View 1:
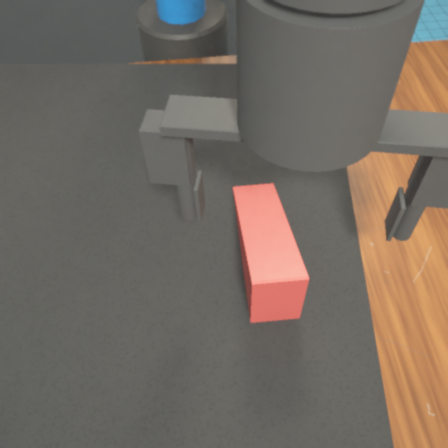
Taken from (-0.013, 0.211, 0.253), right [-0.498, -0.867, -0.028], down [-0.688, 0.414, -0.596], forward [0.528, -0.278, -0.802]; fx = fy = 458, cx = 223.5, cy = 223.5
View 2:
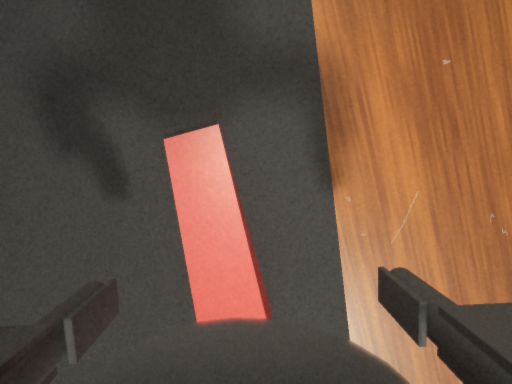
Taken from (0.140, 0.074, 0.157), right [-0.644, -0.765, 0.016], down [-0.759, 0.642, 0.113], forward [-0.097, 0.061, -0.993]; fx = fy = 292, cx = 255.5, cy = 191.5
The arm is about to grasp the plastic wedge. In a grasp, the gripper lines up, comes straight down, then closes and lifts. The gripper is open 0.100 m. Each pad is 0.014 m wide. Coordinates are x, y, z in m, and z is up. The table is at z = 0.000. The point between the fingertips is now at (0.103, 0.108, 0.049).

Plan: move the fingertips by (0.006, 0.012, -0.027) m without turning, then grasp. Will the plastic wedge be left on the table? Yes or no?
No

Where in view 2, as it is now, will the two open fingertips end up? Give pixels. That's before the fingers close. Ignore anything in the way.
(117, 275) and (326, 265)

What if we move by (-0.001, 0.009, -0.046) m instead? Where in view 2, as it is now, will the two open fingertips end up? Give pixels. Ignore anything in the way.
(145, 267) and (329, 259)

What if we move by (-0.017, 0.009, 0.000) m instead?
(132, 341) and (386, 329)

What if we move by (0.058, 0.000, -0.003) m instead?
(15, 180) and (282, 169)

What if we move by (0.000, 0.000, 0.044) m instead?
(33, 383) and (456, 362)

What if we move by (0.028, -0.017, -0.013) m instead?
(115, 207) and (355, 197)

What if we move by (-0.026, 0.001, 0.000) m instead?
(161, 345) and (414, 332)
